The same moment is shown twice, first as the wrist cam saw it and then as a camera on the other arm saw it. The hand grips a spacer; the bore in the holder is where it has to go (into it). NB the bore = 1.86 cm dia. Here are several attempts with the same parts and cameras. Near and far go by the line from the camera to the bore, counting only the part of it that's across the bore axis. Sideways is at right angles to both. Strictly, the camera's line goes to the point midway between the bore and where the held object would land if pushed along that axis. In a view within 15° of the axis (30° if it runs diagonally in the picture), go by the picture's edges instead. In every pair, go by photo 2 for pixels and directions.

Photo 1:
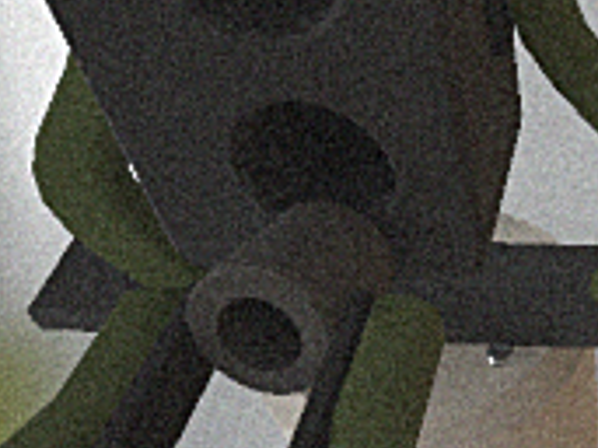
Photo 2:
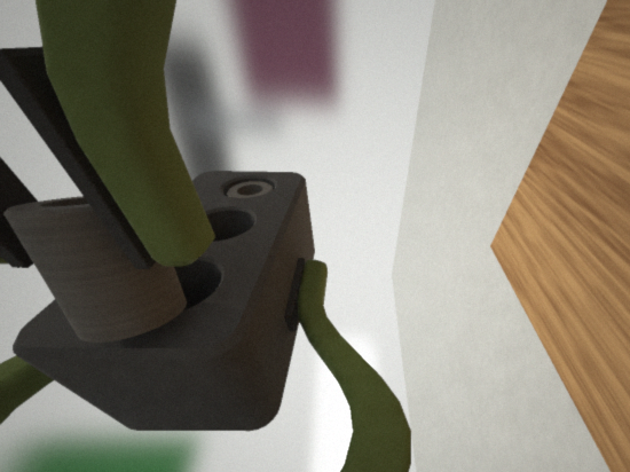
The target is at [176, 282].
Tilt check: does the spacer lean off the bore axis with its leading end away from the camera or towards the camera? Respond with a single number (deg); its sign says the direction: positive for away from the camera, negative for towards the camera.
-13
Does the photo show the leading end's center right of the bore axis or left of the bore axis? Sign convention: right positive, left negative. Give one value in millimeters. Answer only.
-8.8
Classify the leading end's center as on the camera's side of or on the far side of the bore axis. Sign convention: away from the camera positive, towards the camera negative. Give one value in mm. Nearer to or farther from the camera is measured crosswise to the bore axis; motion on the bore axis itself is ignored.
-7.7
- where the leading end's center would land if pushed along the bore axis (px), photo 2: [143, 323]
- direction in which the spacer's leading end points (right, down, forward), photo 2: [0.02, 0.90, 0.44]

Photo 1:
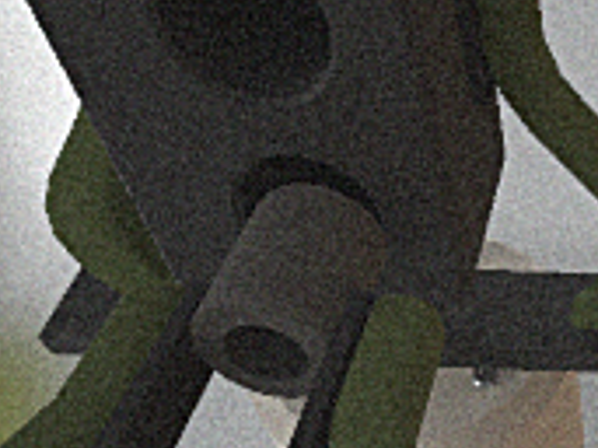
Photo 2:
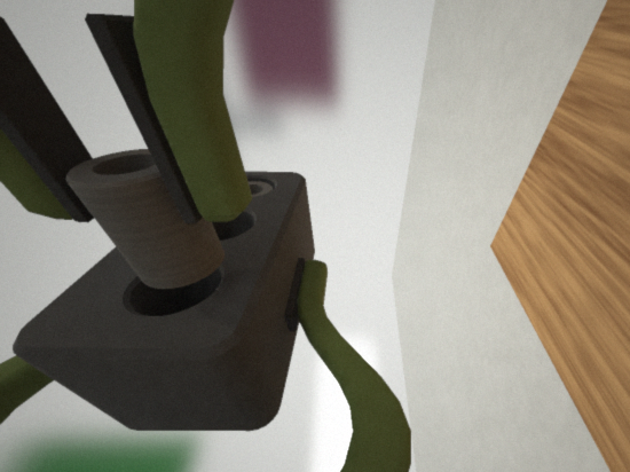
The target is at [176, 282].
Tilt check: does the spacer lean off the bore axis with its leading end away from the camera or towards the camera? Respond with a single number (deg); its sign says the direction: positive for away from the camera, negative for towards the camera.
0
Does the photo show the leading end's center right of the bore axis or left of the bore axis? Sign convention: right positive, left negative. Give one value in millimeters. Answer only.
3.3
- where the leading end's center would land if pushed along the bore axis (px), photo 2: [193, 279]
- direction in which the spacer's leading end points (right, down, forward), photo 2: [-0.01, 0.73, 0.68]

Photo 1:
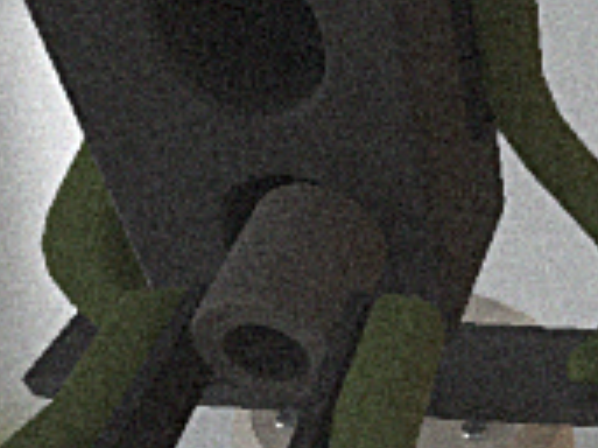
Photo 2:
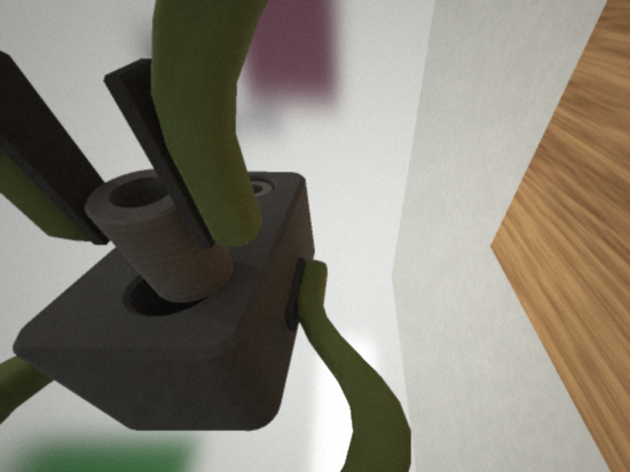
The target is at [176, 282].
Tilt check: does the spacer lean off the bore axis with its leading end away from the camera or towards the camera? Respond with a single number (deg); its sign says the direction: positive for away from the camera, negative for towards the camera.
7
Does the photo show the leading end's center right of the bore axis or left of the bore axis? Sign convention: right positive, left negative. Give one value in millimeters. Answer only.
4.2
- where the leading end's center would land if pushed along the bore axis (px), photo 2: [197, 277]
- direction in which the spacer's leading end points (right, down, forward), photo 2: [-0.04, 0.64, 0.77]

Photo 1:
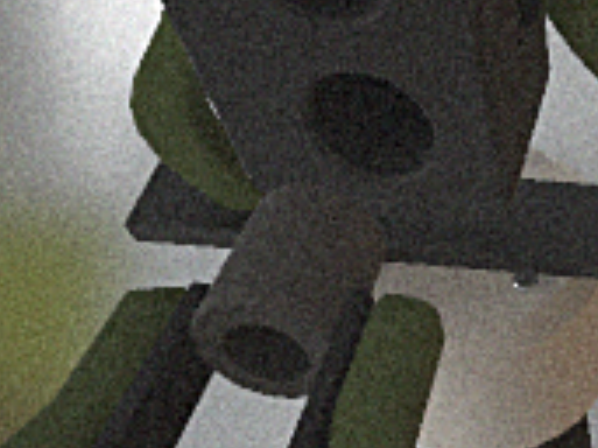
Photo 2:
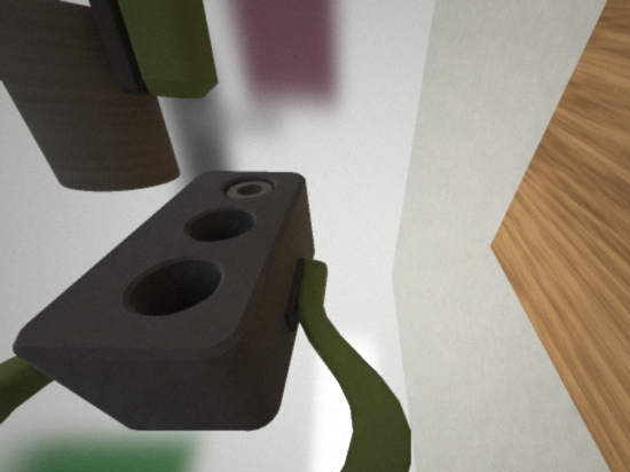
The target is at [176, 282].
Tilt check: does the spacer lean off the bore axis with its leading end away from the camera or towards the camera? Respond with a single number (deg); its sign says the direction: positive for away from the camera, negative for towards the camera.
-2
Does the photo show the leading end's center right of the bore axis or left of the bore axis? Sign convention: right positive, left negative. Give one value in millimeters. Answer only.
1.8
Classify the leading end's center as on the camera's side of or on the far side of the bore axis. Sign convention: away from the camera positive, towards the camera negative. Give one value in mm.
0.4
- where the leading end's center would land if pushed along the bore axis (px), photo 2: [184, 278]
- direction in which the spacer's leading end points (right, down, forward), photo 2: [-0.08, 0.80, 0.59]

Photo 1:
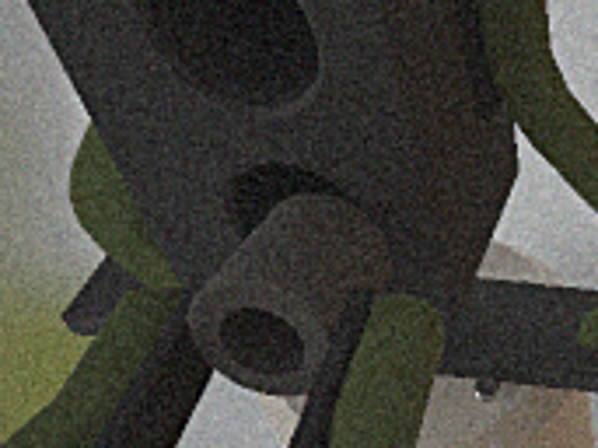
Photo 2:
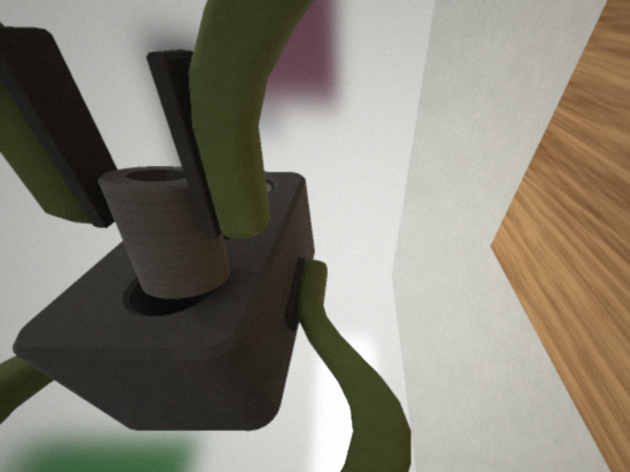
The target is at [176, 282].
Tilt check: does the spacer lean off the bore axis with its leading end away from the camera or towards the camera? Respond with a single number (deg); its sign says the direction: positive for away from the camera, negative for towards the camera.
-4
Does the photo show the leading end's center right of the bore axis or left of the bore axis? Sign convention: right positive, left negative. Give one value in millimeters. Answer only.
2.7
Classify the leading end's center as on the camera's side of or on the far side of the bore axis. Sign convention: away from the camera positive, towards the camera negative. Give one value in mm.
-3.8
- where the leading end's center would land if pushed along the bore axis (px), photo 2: [194, 285]
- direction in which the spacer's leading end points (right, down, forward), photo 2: [-0.10, 0.84, 0.53]

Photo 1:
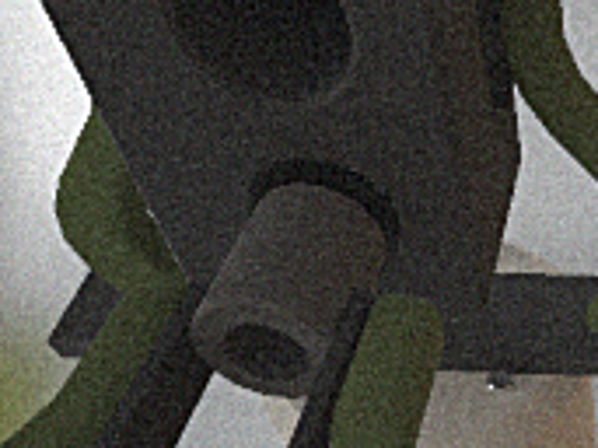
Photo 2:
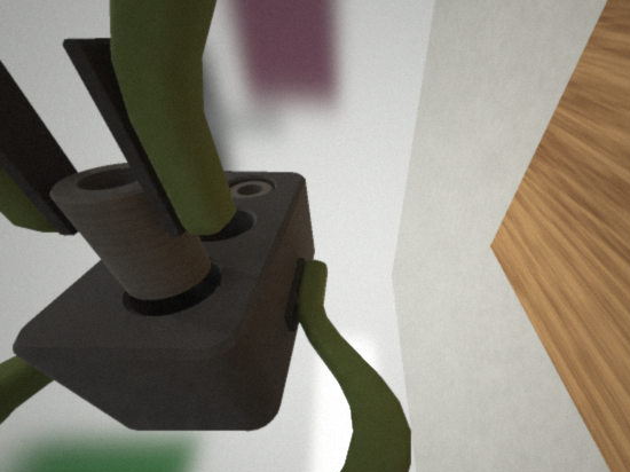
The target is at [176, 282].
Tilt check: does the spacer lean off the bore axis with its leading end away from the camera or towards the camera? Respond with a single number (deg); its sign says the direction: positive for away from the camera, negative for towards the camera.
0
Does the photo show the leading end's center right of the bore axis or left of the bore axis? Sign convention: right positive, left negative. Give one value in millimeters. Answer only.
0.0
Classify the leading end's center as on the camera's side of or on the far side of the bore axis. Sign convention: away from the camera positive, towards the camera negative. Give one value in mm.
0.0
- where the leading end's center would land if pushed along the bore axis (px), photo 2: [176, 282]
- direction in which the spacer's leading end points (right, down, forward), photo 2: [-0.02, 0.74, 0.68]
